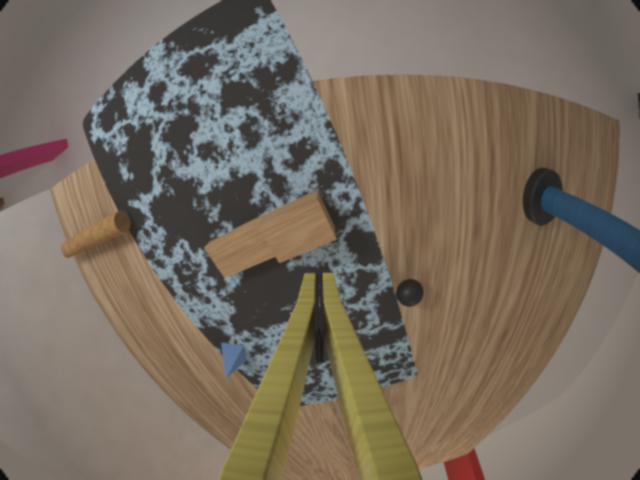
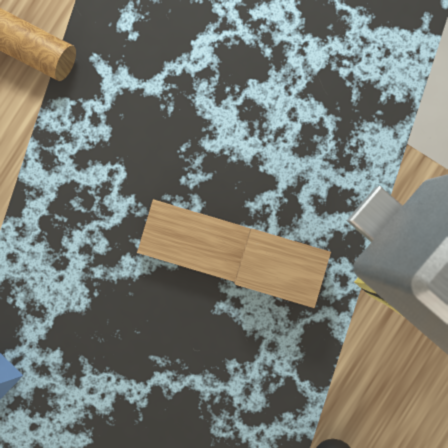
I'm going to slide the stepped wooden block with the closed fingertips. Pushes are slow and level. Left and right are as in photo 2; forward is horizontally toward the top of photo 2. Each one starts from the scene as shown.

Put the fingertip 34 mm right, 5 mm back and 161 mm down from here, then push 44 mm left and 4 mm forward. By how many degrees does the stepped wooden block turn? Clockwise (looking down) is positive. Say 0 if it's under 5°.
0

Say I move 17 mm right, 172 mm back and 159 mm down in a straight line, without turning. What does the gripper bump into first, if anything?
The ball

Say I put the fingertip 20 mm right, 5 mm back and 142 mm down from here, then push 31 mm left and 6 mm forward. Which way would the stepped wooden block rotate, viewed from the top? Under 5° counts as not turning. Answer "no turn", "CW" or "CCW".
no turn

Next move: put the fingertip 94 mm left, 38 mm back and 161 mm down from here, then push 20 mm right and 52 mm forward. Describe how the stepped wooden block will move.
It slides, and turns clockwise by about 30° (seen from above).

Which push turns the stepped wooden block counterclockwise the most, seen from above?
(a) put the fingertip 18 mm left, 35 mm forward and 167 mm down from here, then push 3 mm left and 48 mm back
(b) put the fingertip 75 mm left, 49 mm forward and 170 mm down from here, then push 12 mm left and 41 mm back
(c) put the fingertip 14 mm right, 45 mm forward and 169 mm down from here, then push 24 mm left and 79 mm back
(b)

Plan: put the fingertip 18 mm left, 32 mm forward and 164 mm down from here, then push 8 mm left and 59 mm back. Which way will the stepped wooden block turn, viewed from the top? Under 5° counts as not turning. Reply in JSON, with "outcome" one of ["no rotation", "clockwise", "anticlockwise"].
{"outcome": "clockwise"}

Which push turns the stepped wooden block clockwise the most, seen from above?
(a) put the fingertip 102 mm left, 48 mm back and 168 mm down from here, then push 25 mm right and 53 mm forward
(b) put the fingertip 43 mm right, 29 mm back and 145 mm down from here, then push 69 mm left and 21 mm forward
(a)

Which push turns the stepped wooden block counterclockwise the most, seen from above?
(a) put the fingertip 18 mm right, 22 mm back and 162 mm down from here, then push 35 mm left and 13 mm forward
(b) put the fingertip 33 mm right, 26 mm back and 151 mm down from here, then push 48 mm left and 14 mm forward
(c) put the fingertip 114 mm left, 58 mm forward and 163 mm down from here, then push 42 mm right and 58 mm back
(c)

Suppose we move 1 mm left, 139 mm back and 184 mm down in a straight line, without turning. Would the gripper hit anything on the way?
Yes.

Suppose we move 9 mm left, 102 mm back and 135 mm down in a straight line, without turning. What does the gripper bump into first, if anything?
Nothing
